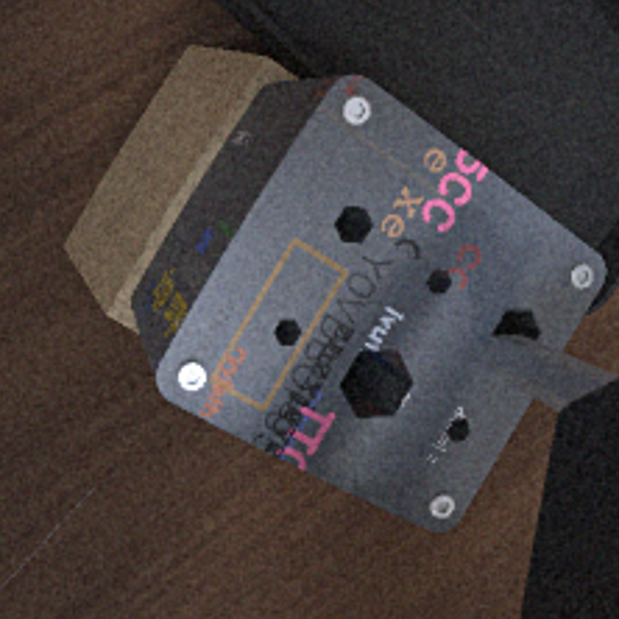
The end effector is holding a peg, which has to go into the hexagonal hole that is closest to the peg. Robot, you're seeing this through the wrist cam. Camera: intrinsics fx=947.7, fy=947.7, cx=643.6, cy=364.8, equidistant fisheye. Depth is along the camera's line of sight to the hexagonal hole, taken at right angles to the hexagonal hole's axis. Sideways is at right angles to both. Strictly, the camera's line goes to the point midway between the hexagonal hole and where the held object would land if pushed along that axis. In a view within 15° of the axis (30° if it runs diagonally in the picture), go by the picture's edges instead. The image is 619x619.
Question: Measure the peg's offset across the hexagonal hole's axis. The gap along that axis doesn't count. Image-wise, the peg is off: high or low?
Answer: Low
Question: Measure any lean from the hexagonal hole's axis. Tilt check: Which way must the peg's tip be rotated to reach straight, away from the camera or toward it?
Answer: The tip must be rotated 7° toward the camera.
